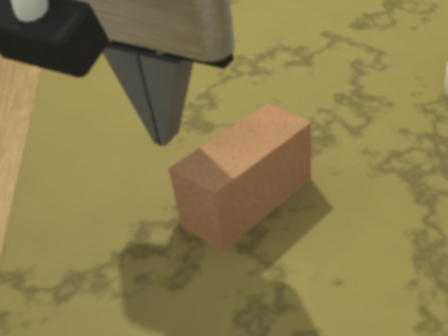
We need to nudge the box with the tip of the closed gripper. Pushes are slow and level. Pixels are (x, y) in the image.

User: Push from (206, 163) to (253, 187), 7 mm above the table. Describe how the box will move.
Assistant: It slides, and turns clockwise by about 25° (seen from above).
